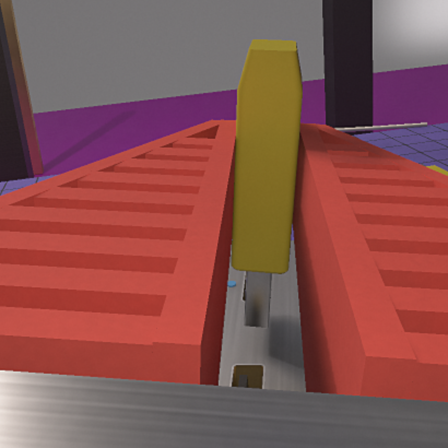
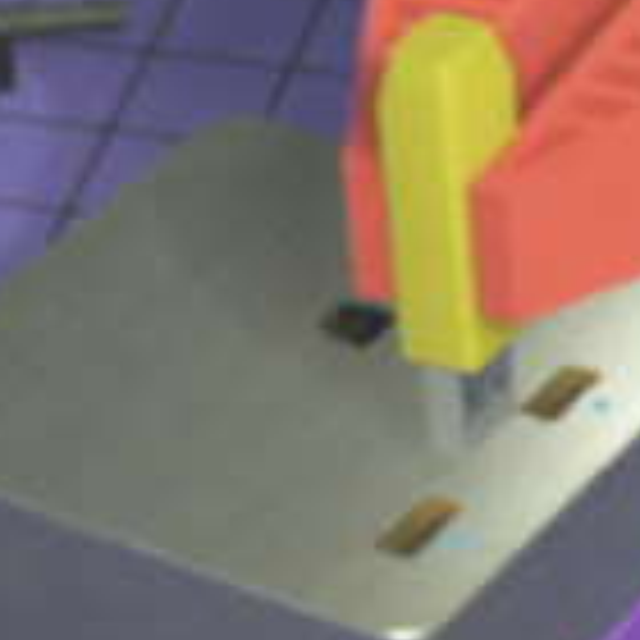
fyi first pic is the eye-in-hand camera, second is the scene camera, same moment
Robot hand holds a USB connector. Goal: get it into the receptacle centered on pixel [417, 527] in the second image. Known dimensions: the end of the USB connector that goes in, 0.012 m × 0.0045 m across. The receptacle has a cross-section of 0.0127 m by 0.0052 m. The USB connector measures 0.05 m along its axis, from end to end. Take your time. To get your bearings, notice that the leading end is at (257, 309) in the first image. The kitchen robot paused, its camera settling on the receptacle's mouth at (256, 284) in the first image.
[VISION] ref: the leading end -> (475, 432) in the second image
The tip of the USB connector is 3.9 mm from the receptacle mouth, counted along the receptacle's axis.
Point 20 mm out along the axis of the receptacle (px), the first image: (249, 200)
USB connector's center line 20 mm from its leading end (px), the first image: (263, 214)
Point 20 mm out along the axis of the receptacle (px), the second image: (421, 374)
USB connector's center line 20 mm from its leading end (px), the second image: (460, 276)
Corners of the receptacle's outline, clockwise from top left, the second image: (367, 547), (426, 493), (467, 507), (408, 562)
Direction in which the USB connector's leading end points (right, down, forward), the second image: [0.11, 0.90, 0.43]
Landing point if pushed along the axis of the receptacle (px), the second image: (474, 461)
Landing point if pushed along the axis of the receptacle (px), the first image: (259, 326)
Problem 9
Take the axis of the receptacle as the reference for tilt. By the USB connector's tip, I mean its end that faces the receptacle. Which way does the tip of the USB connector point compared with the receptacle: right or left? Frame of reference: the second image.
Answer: Right
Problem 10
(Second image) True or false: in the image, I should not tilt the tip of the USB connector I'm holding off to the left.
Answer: False
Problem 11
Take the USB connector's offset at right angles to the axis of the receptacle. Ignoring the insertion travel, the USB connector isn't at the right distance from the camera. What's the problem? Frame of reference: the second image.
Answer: It's too far from the camera.
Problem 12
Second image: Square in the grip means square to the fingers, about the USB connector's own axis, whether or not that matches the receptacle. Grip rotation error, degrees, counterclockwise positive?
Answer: -3°
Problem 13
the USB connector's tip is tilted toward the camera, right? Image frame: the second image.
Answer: yes
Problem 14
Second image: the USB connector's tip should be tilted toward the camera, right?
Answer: no
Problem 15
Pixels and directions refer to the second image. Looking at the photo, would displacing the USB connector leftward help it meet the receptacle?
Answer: Yes
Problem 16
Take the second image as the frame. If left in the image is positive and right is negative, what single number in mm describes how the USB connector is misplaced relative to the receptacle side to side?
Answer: -6.0 mm
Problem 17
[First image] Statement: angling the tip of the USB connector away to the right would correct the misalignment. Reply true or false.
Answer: true
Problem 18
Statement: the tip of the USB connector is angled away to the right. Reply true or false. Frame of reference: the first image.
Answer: false
